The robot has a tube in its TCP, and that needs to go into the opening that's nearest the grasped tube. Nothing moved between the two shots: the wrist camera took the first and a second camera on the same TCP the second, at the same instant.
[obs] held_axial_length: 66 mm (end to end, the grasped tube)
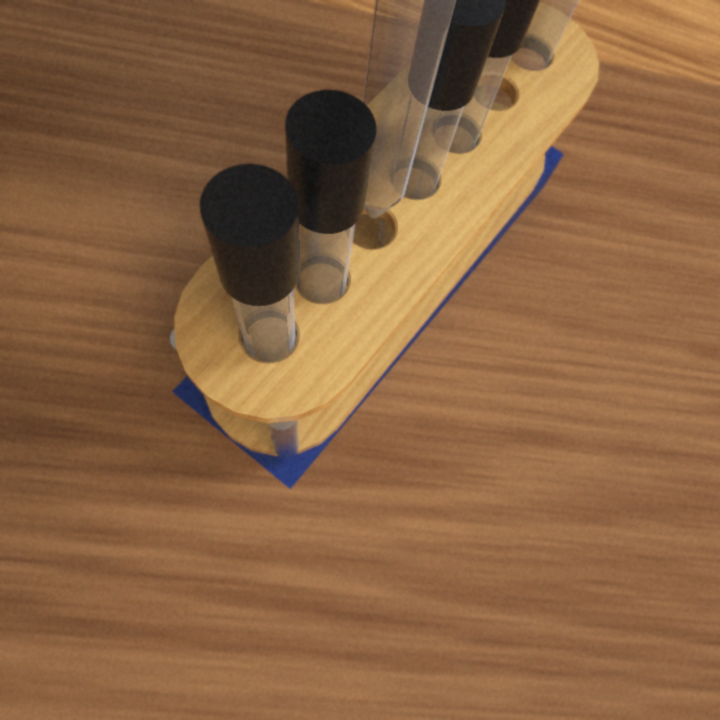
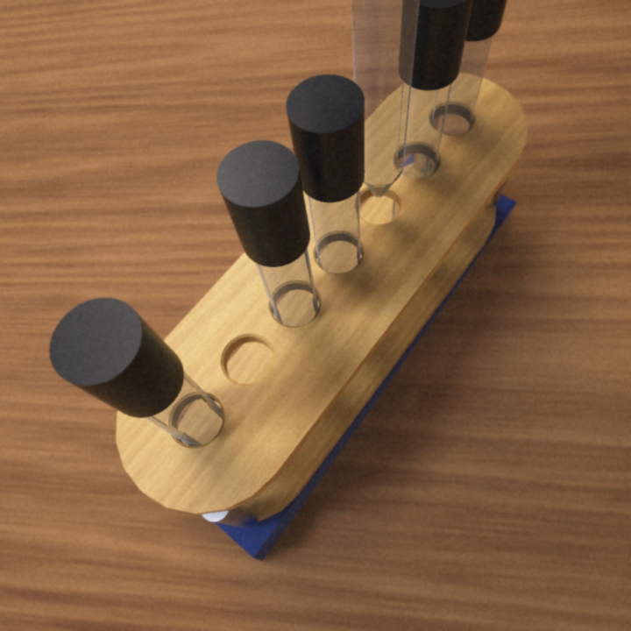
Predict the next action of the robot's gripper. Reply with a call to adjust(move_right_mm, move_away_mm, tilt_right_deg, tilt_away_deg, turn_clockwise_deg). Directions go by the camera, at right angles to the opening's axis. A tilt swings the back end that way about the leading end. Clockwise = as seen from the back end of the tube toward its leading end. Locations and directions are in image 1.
adjust(-0.2, -0.2, 0, 0, 0)

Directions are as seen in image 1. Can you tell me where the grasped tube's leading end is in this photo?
[373, 212]

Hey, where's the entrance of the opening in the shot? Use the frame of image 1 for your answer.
[370, 225]

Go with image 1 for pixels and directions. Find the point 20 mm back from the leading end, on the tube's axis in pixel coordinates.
[389, 132]

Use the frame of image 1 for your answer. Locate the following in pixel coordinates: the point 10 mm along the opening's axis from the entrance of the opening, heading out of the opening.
[376, 191]

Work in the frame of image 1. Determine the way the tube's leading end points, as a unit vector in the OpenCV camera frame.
[-0.09, 0.33, 0.94]

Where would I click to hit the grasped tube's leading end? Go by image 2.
[378, 193]

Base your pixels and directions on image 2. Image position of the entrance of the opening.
[379, 204]

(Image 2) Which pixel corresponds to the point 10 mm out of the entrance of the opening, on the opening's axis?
[380, 171]

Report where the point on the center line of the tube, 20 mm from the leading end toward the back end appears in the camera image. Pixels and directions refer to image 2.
[381, 114]

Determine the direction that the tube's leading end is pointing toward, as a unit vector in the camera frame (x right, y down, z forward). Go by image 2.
[0.09, 0.41, 0.91]

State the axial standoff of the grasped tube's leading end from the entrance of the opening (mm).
3.8 mm

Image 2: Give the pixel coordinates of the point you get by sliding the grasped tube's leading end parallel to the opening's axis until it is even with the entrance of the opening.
[378, 204]

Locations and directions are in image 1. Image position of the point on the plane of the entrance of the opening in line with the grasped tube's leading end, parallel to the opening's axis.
[371, 224]

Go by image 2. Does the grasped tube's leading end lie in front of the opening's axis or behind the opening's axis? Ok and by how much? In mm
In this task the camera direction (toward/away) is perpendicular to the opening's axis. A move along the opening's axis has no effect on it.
in front, 0.2 mm
